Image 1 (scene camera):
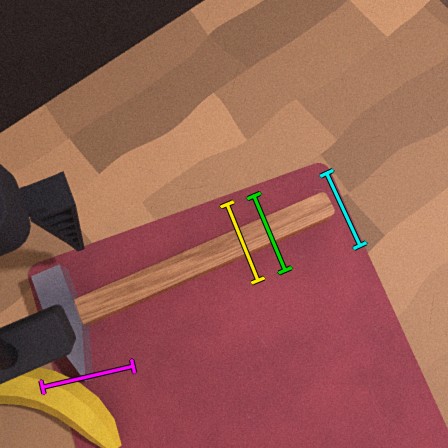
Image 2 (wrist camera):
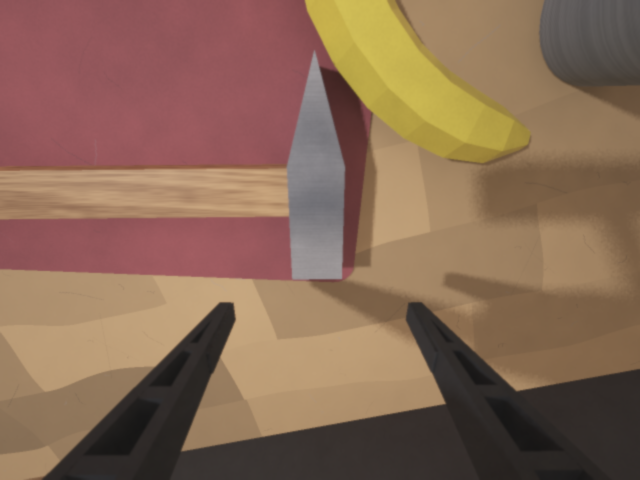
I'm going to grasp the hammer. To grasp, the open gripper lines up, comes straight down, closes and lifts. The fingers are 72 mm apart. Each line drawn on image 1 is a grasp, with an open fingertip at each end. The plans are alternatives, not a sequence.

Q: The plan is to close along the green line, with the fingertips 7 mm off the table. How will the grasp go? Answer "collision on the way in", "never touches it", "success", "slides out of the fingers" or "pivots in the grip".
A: pivots in the grip

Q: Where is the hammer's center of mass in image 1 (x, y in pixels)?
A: [85, 306]

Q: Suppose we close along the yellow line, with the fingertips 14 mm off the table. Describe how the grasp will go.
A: It swings in the fingers, since they grip too far from its center of mass.
